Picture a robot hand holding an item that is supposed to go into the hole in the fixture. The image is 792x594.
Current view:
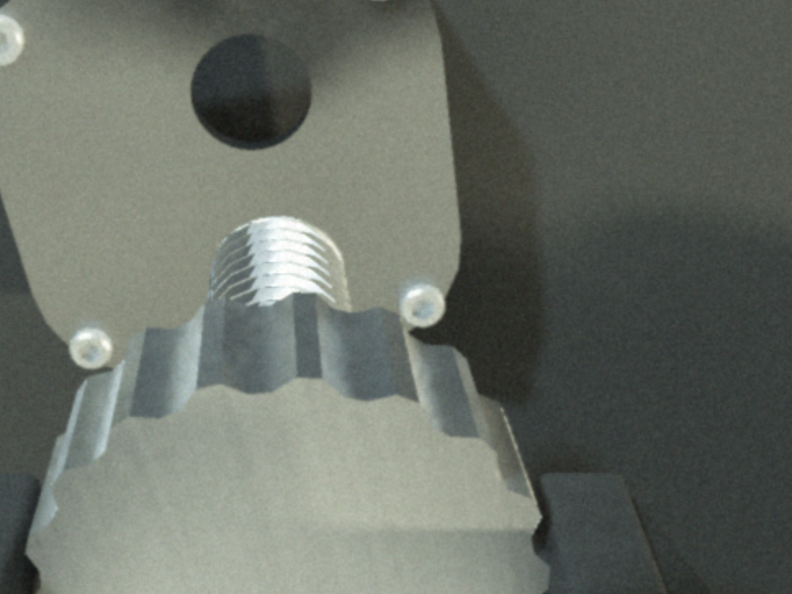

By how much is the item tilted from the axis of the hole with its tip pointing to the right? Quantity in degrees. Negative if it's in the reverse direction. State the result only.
-2

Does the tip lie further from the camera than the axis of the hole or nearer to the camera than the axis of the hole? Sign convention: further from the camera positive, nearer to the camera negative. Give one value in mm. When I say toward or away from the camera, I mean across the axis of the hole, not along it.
6

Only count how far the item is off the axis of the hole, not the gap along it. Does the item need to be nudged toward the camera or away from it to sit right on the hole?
Toward it

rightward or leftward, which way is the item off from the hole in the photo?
rightward

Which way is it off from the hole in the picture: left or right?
Right

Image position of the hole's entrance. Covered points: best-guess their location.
(250, 93)

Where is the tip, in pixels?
(277, 273)

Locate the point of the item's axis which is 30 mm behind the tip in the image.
(283, 512)

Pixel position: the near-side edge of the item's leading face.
(283, 214)

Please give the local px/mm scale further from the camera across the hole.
8.6

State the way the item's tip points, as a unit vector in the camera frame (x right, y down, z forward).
[0.03, -0.45, 0.89]

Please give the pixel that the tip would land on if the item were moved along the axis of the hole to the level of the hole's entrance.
(283, 146)
